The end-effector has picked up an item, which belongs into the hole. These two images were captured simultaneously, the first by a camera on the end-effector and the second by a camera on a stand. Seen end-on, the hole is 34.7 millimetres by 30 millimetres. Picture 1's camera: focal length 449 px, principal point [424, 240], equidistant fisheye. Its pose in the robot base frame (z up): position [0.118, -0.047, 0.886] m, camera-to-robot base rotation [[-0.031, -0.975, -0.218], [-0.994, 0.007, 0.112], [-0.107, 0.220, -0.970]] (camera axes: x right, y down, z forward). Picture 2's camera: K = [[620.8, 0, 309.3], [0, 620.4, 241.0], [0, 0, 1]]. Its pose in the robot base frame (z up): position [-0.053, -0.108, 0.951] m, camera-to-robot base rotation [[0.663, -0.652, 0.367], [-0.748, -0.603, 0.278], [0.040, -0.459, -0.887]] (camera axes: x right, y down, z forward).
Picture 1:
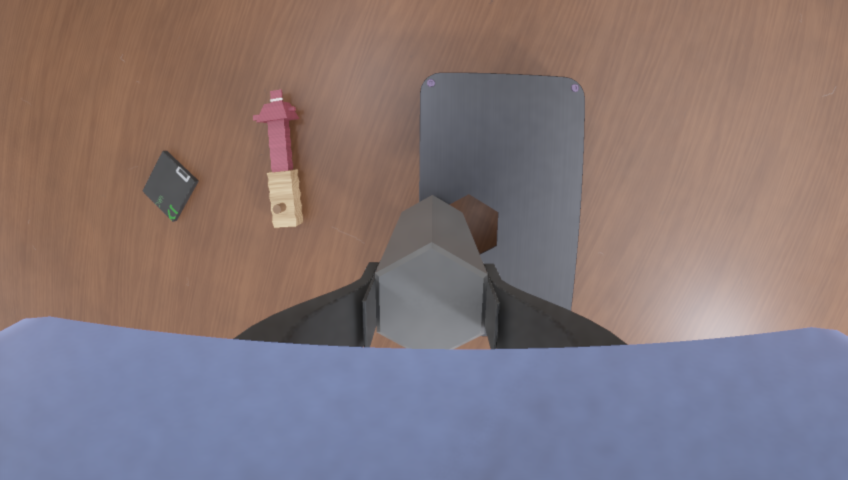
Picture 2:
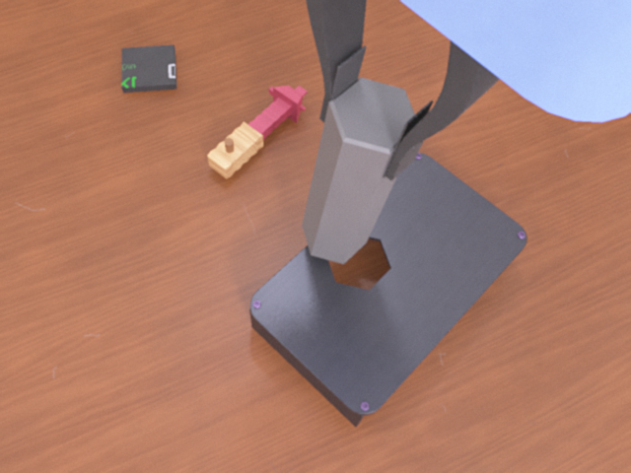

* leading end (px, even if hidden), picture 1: [431, 229]
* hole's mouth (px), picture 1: [468, 228]
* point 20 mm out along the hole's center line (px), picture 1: [467, 236]
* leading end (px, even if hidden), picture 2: [333, 234]
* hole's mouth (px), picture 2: [358, 260]
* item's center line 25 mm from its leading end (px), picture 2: [341, 213]
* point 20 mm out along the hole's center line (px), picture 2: [363, 242]
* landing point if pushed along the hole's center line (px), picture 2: [333, 238]
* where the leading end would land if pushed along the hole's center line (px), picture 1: [432, 227]
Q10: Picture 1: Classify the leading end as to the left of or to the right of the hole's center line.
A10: left
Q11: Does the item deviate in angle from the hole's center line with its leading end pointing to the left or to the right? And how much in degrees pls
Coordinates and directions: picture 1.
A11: 5° left
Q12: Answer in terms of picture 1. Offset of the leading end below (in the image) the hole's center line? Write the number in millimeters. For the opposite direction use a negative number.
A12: -0.1
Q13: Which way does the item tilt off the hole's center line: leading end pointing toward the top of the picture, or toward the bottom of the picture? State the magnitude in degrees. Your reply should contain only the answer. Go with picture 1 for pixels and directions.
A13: 0°
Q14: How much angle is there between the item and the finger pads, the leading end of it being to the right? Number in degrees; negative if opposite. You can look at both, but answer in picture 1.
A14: 0
